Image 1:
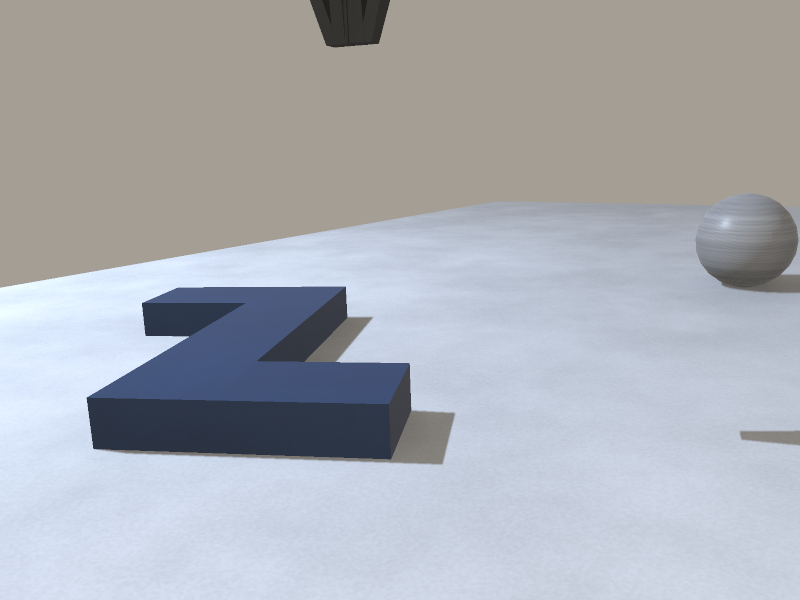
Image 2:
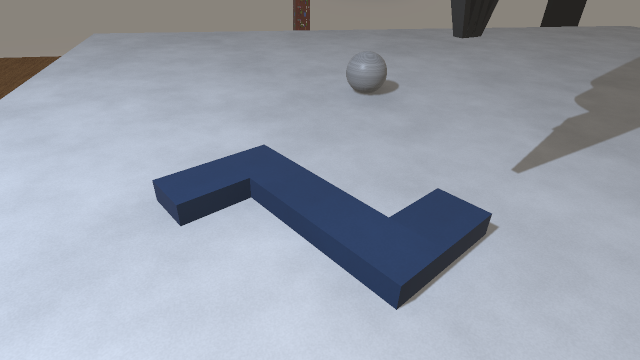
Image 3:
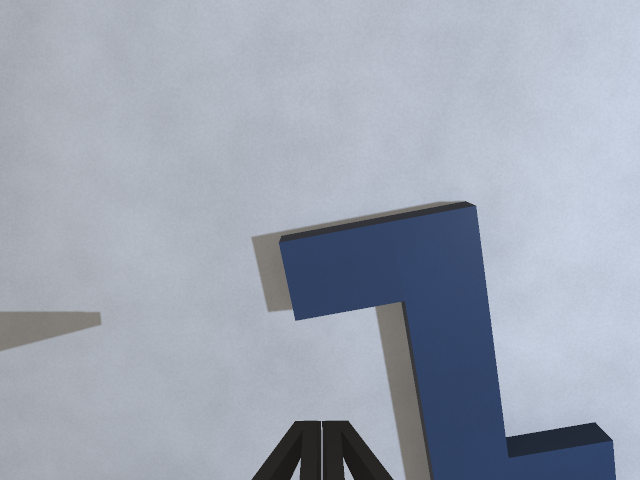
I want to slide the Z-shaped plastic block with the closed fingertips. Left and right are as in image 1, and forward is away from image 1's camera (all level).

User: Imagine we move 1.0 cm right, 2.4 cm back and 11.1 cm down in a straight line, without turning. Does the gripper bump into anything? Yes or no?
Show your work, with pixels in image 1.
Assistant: Path of the gripper's tip: (352, 44) to (420, 577)
Height above the table: 8.3 cm to -2.8 cm
After 7.4 cm, a finger hits the Z-shaped plastic block at (397, 385).
Answer: Yes
